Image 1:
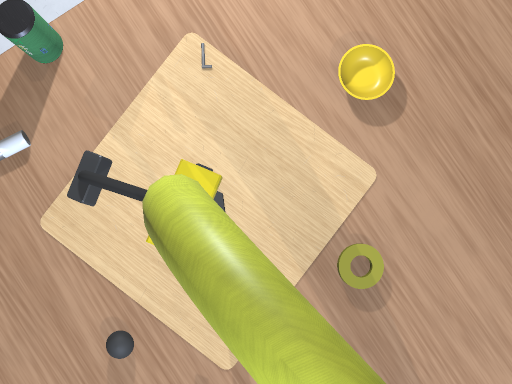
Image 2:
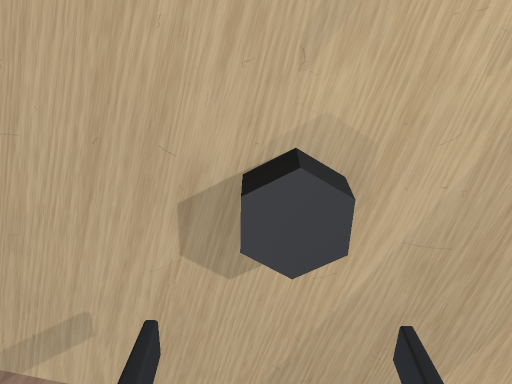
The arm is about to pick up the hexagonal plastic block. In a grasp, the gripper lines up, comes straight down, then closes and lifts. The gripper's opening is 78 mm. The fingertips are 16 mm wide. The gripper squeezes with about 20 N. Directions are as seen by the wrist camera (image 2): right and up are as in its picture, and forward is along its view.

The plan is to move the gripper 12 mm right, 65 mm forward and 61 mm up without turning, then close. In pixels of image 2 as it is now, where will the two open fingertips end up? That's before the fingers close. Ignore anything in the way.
[215, 164] and [378, 168]

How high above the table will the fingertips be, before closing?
20 mm

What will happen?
It slips out as the fingers close.
